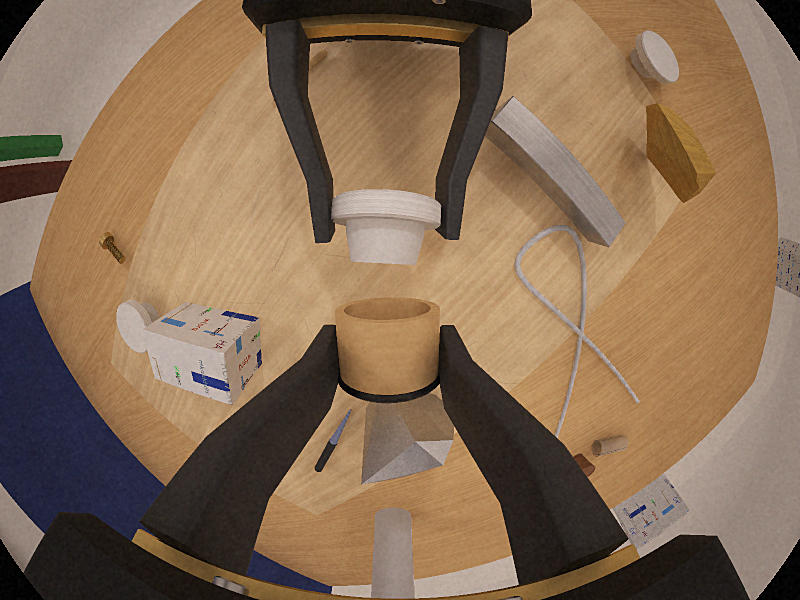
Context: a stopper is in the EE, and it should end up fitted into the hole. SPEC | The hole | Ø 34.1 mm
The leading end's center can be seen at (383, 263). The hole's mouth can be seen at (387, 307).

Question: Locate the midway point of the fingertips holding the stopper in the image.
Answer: (386, 234)
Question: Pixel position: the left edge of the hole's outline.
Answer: (344, 309)
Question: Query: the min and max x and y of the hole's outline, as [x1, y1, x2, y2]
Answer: [344, 299, 430, 319]
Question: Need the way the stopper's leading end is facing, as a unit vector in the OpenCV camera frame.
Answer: [-0.06, 0.99, 0.13]
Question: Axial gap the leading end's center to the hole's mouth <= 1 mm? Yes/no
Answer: No
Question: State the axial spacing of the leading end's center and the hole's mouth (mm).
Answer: 16.4 mm
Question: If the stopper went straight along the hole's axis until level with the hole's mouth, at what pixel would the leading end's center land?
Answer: (384, 300)
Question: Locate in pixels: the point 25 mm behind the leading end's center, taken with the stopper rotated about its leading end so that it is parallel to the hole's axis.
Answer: (381, 205)
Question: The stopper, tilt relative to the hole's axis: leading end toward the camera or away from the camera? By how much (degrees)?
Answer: Toward, 4°
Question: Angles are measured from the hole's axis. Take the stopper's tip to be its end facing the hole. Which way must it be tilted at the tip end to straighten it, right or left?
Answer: right
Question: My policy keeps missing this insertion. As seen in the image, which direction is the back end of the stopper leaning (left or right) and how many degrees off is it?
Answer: Right, 5 degrees
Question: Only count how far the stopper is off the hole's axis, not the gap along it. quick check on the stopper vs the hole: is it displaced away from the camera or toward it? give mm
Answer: away from the camera, 15.0 mm
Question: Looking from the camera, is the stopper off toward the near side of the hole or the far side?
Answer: Far side
